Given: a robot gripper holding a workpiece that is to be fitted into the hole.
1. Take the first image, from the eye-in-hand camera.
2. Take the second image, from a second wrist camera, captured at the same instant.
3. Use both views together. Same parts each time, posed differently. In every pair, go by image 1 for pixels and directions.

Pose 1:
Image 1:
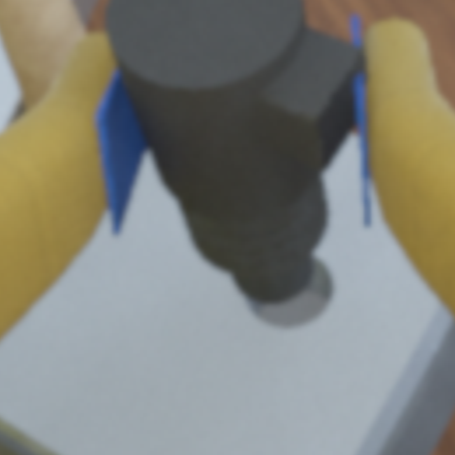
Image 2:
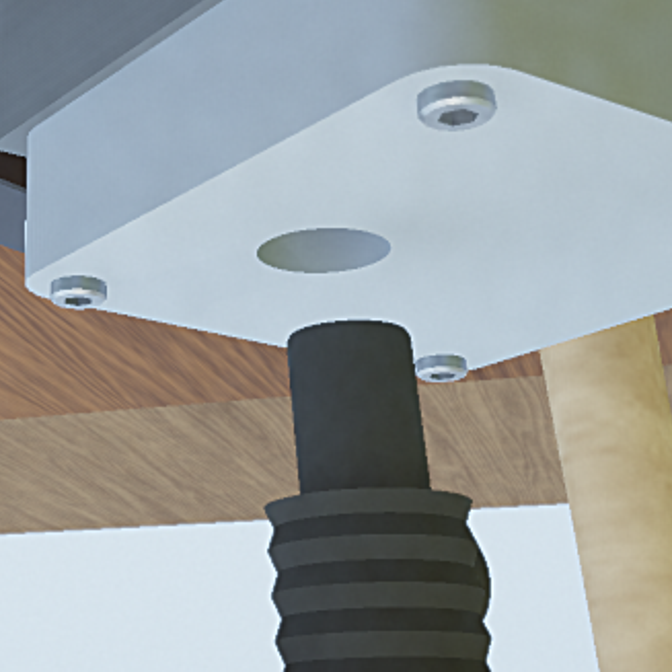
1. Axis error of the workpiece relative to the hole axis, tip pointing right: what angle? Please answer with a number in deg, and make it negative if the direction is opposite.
1

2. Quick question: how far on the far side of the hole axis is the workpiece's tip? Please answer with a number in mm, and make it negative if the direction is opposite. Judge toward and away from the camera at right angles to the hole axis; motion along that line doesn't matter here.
-0.7

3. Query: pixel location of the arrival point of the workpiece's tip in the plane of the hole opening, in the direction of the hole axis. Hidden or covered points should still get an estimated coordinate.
(279,294)

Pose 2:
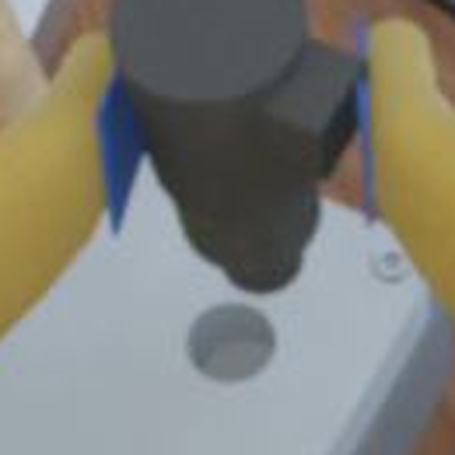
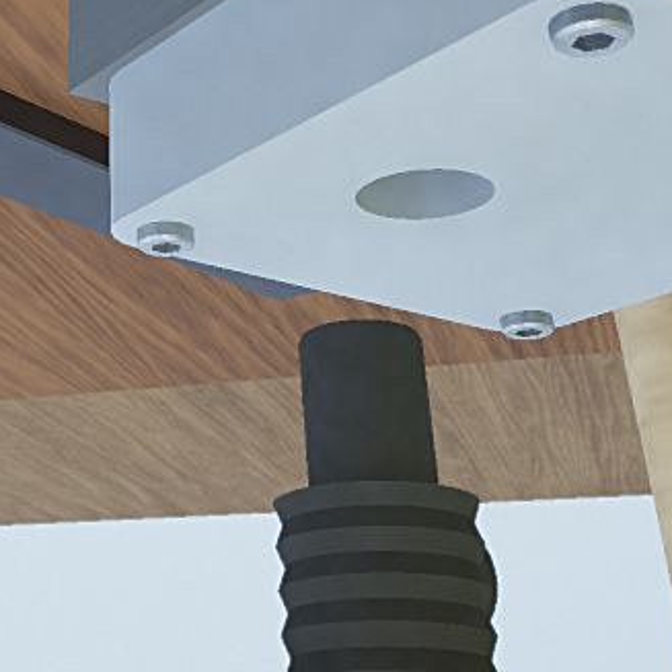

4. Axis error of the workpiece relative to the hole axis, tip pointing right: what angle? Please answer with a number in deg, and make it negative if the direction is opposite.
0

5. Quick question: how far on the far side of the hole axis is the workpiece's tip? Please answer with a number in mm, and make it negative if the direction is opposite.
5.7

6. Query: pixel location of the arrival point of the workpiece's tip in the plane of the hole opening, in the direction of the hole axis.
(270,293)

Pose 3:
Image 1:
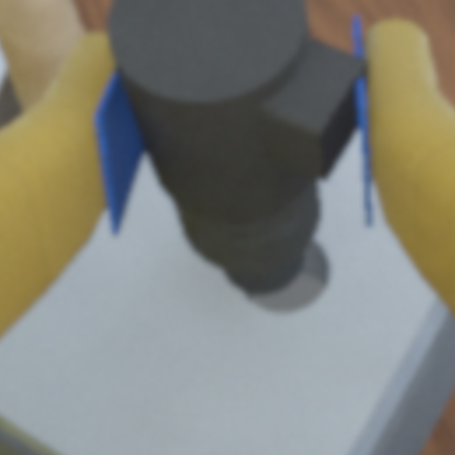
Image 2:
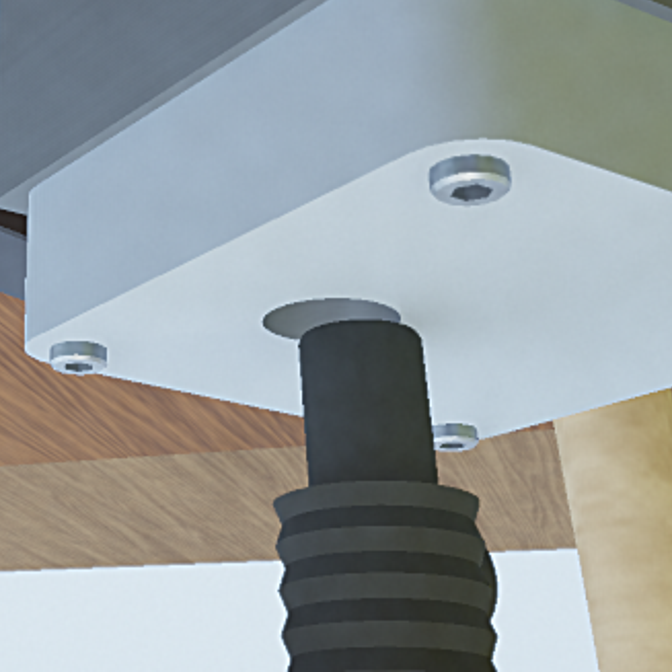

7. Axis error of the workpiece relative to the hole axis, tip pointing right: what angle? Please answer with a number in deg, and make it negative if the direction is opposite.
0

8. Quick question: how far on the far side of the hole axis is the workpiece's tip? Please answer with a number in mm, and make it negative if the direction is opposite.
1.8

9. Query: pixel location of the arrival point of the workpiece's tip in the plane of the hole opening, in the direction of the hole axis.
(263,262)

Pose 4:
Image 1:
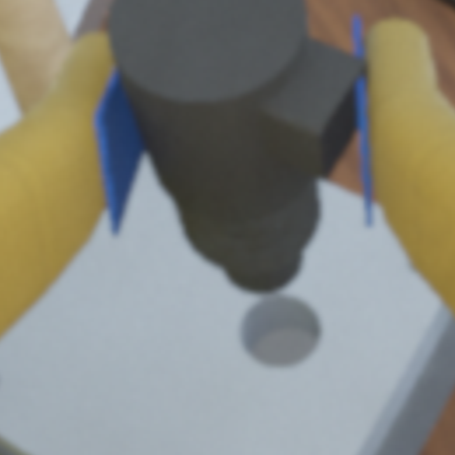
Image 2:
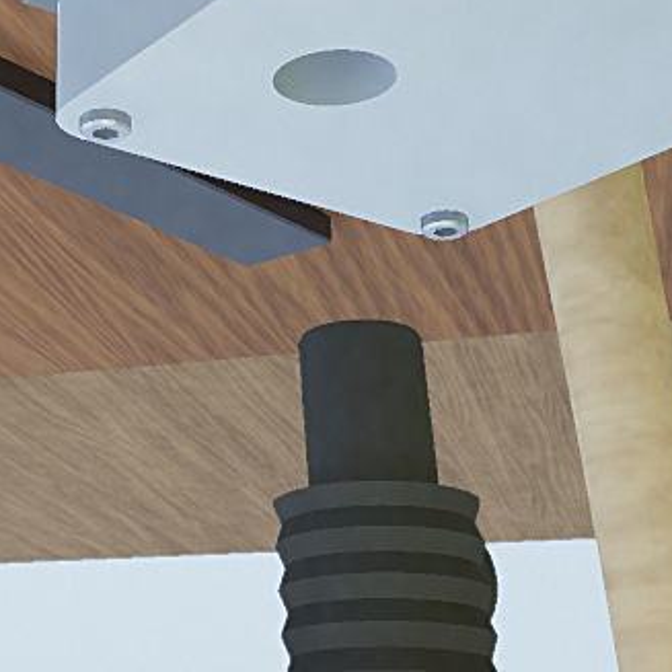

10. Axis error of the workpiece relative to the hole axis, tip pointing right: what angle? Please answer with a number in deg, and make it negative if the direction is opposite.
0

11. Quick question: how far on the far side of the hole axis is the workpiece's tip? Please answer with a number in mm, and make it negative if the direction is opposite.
0.0

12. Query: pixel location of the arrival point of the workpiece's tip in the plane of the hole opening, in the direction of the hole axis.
(280,330)

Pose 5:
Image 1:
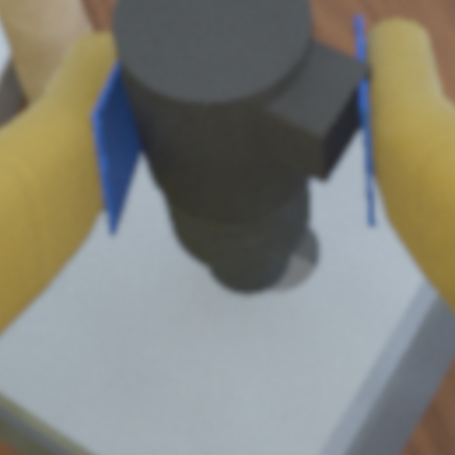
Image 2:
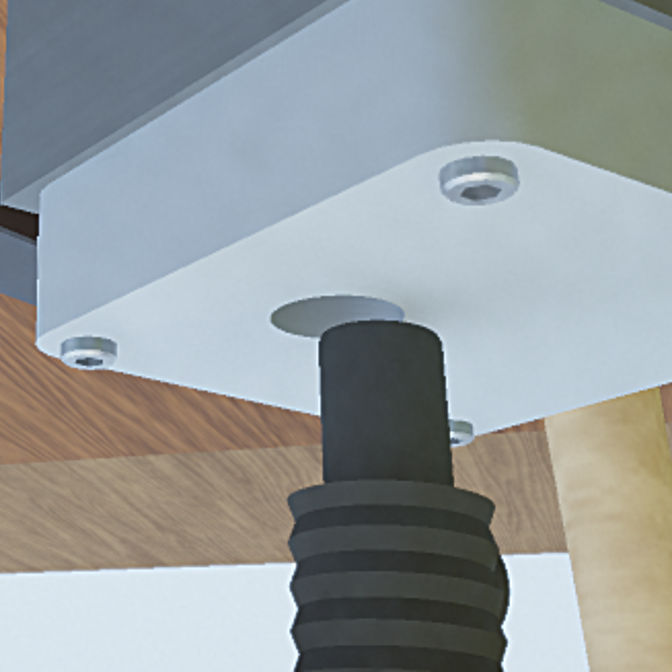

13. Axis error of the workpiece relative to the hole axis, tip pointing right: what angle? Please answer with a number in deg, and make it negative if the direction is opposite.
-2

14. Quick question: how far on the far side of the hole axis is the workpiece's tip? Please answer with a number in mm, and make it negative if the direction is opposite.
-1.6

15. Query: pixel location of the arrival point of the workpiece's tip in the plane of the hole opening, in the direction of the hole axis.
(250,267)
